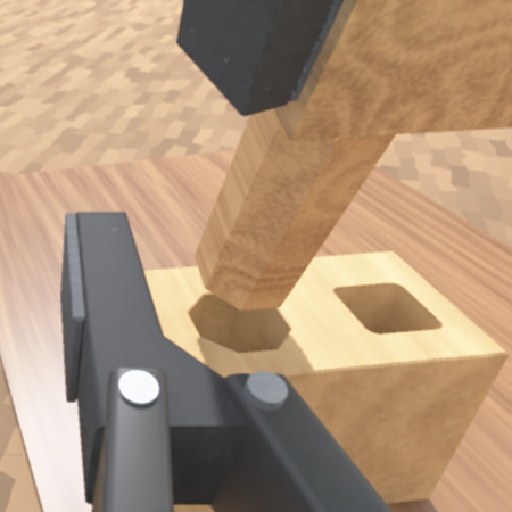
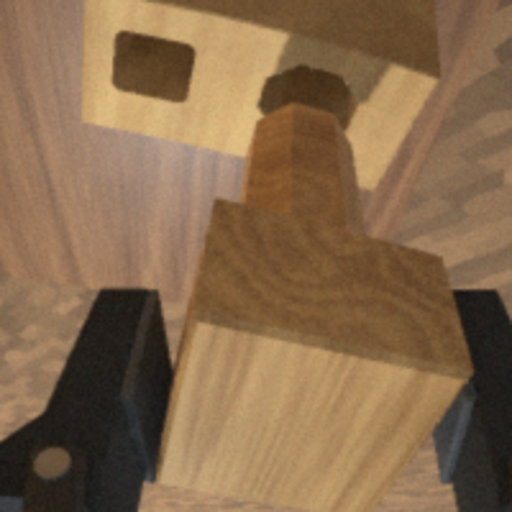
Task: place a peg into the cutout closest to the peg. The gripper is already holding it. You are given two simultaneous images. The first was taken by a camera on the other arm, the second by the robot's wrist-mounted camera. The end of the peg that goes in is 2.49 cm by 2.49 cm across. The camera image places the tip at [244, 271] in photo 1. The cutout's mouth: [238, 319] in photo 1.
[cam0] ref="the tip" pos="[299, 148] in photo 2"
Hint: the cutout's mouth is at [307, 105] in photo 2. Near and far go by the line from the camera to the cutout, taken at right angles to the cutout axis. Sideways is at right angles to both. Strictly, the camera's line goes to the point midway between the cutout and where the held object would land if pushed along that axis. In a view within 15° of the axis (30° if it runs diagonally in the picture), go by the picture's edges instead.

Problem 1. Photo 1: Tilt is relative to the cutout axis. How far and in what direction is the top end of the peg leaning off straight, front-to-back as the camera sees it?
18° toward the camera
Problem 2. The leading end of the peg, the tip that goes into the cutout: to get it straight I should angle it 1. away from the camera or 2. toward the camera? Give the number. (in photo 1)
2
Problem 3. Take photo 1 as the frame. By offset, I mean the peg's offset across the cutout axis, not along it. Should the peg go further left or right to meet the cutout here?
right
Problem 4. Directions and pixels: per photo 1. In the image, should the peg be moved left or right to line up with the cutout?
Right
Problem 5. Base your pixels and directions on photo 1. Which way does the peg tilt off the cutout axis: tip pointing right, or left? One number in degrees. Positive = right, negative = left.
-10
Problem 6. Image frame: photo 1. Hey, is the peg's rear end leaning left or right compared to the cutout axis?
right
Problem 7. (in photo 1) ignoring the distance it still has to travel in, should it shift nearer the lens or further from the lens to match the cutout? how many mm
nearer the lens, 2 mm
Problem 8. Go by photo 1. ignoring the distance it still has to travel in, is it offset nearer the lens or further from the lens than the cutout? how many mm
further from the lens, 2 mm
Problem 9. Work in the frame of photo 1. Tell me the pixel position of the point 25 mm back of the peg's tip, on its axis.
[277, 208]
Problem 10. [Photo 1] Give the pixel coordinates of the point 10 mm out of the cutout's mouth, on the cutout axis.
[245, 289]
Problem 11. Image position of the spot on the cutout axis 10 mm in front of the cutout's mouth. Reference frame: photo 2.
[303, 130]
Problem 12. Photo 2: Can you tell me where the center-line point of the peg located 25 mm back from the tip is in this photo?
[298, 197]
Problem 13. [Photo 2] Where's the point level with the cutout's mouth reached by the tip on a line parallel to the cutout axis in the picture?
[304, 112]
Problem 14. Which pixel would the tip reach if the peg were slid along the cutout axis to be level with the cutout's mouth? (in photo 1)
[235, 313]
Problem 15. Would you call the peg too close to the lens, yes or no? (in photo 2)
No
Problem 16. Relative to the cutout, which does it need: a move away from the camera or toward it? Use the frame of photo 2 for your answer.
toward
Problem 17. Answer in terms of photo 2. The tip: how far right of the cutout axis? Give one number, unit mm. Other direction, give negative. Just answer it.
0
